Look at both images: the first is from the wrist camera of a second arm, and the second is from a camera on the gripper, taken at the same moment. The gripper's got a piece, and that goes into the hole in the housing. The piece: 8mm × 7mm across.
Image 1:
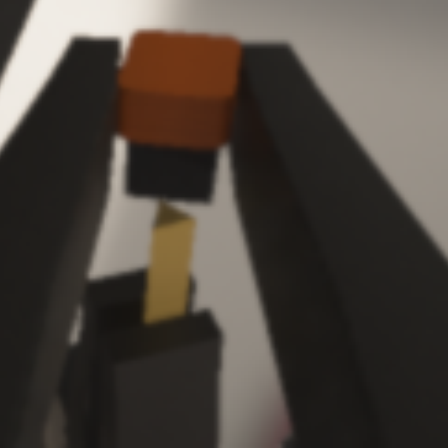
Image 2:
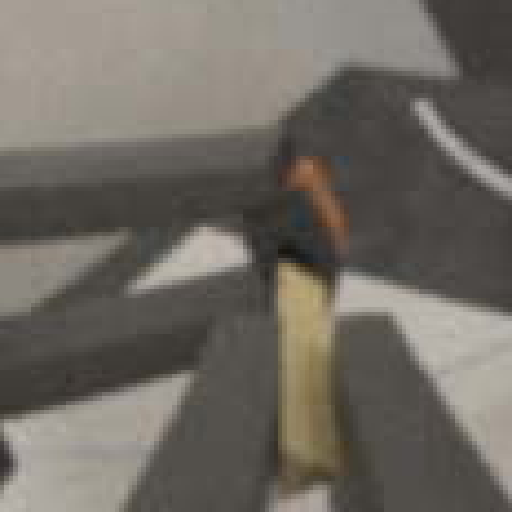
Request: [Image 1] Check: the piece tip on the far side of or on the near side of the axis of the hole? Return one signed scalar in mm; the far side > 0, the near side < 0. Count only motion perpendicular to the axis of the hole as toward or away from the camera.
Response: 0.0
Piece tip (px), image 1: (169, 214)
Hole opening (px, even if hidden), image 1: (172, 176)
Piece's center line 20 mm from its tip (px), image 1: (163, 281)
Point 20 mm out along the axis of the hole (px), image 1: (166, 248)
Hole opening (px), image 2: (292, 260)
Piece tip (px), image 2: (294, 284)
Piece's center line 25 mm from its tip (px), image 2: (296, 355)
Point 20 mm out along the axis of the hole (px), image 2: (295, 308)
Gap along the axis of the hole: 10.3 mm
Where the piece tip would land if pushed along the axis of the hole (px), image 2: (292, 260)
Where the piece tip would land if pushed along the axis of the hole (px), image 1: (172, 176)

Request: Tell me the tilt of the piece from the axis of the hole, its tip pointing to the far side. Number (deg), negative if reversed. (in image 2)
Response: 0
